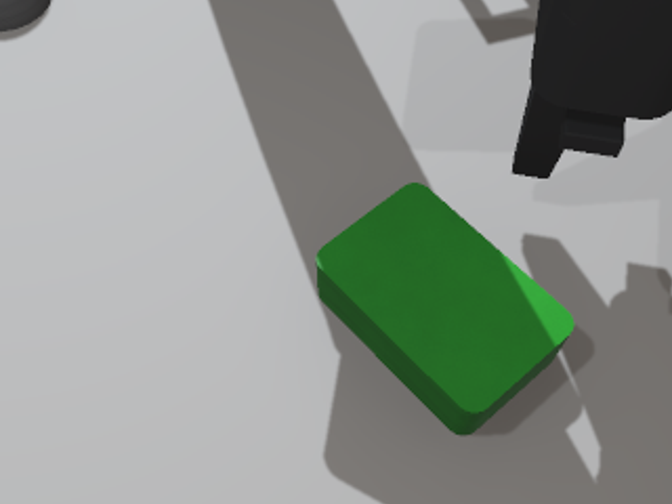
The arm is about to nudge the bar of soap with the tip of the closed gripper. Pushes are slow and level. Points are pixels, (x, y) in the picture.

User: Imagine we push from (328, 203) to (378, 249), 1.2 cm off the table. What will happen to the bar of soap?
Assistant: It slides along with almost no turn.
